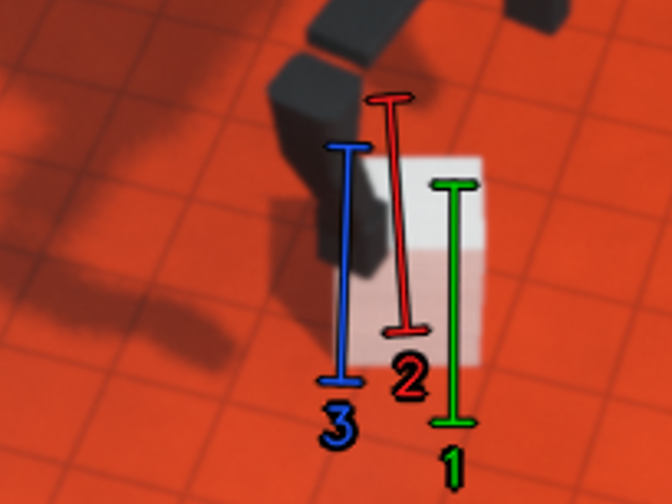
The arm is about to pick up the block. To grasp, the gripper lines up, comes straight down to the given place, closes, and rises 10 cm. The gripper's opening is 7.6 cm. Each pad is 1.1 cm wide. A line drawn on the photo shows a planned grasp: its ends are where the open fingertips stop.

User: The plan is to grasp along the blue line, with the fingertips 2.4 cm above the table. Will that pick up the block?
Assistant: Yes
